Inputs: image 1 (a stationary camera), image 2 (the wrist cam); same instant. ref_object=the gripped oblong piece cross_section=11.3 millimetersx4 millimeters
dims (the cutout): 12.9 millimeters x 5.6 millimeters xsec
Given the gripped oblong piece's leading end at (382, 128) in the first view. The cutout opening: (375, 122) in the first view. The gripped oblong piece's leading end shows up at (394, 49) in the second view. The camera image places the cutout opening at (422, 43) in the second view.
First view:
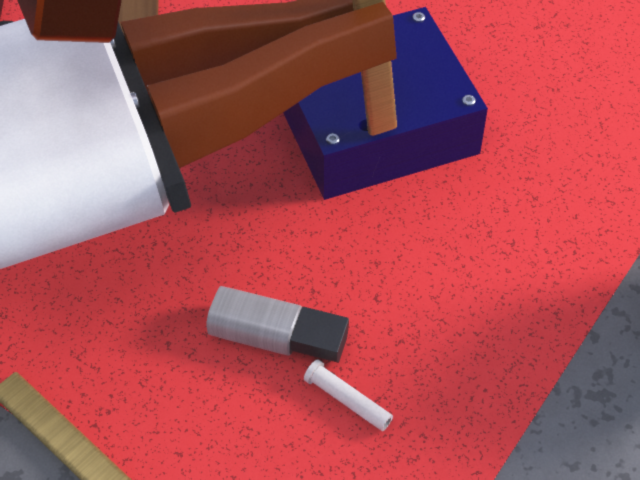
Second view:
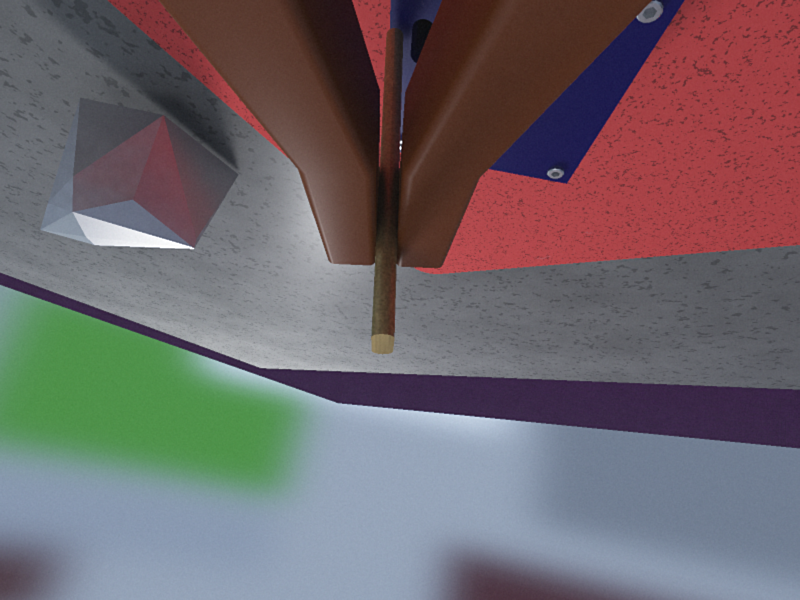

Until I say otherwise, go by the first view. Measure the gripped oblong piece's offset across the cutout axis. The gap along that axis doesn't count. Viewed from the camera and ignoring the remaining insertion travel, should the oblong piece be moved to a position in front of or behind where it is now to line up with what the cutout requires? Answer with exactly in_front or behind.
behind
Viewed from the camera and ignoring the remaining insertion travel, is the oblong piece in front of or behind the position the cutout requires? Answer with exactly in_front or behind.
in_front
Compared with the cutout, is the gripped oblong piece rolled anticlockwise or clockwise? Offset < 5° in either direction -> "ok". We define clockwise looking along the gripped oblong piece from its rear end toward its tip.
ok
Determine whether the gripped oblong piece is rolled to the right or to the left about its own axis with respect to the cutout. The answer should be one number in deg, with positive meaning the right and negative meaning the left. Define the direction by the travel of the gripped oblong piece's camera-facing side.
0
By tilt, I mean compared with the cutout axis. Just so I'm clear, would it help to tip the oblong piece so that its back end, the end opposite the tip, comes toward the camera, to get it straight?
Yes
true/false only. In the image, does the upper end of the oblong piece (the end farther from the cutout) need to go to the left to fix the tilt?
false
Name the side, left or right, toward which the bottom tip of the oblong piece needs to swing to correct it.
left
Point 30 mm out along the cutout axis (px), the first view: (377, 66)
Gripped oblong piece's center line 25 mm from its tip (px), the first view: (376, 75)
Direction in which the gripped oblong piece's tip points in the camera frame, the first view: [0.12, 0.69, 0.72]
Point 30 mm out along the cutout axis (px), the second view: (398, 142)
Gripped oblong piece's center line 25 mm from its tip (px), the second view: (391, 129)
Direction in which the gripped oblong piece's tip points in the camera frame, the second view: [0.02, -0.92, 0.40]
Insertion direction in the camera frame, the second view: [0.19, -0.92, 0.35]
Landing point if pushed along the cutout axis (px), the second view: (396, 39)
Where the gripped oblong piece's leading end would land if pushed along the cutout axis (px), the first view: (382, 134)
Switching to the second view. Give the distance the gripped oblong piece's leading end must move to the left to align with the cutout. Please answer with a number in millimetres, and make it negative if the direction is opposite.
-6.2
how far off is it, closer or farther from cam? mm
farther, 1.3 mm
